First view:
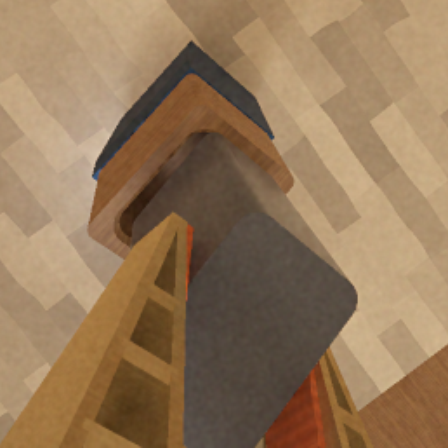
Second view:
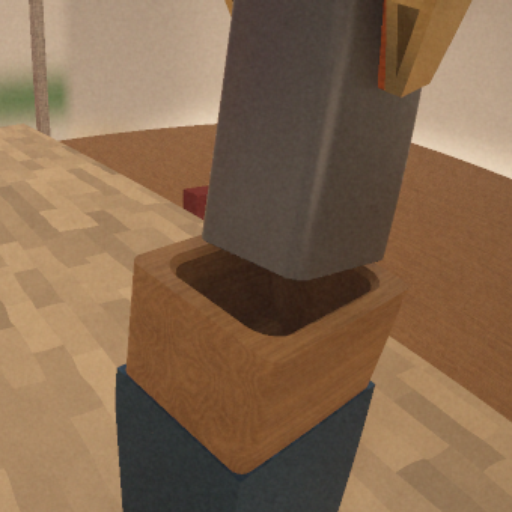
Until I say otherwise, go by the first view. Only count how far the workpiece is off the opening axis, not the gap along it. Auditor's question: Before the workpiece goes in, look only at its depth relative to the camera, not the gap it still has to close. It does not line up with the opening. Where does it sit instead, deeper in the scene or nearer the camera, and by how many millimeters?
Nearer the camera, 2.8 mm
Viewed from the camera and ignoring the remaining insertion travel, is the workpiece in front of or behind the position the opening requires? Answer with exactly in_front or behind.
in_front
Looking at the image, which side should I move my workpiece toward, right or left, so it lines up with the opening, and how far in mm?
Left, 4.2 mm
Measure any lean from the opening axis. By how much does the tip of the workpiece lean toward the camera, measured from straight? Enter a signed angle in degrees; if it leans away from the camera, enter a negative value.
-10°
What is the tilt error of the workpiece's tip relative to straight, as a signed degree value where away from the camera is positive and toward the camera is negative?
+10°
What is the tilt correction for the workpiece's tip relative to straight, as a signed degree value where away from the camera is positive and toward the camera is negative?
-10°
